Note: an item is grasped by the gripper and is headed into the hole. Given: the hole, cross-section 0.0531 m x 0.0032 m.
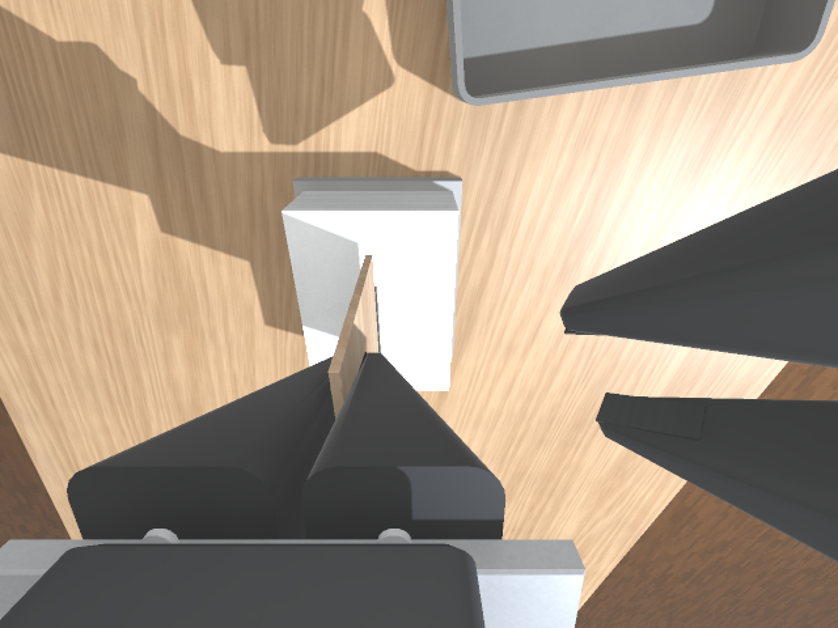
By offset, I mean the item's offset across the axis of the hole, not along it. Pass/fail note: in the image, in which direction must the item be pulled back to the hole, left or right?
Right
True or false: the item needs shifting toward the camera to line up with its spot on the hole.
False
